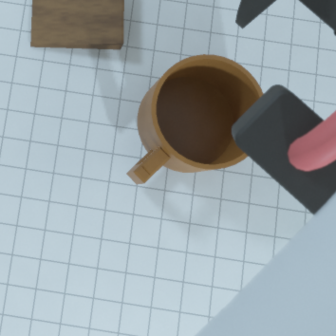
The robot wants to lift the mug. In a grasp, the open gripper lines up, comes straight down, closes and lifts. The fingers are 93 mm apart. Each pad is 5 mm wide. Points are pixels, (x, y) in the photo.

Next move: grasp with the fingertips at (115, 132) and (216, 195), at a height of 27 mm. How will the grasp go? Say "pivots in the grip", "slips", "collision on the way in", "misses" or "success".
success
